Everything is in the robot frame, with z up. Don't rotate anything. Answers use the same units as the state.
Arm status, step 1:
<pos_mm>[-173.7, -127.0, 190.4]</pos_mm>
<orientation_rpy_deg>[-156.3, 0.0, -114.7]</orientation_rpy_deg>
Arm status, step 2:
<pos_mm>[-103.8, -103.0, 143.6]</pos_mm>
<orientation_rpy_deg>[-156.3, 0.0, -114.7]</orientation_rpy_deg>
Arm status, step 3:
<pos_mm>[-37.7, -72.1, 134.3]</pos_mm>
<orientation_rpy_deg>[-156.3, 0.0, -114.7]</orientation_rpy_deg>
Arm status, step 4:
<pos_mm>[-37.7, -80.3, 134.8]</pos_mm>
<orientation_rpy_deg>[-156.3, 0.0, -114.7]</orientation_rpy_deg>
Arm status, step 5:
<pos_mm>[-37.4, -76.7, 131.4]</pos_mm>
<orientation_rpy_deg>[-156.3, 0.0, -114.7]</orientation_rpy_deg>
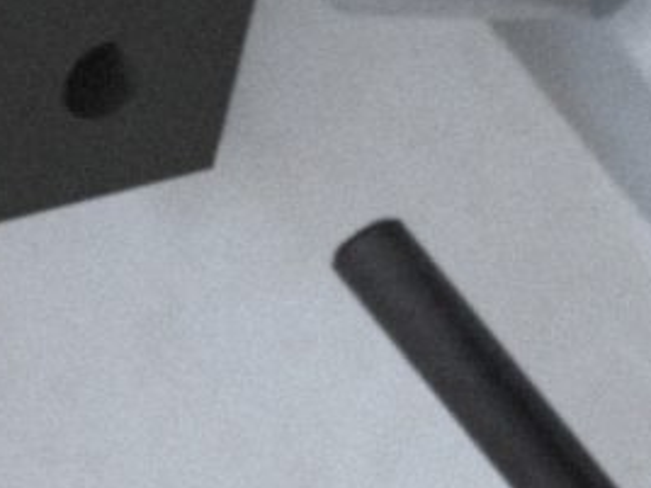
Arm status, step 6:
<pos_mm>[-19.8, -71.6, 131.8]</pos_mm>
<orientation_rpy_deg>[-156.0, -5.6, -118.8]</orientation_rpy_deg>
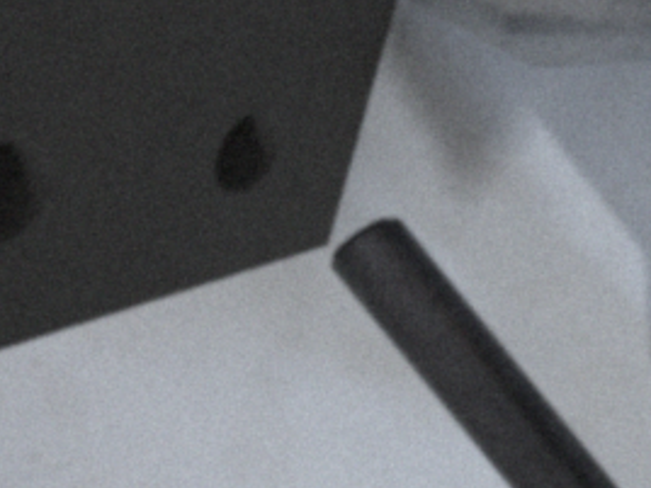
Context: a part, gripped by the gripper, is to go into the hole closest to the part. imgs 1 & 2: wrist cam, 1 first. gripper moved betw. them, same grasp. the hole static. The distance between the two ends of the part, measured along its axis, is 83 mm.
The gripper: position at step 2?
[-103.8, -103.0, 143.6]
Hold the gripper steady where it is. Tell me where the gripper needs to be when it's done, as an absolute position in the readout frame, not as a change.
[-19.8, -71.6, 131.8]
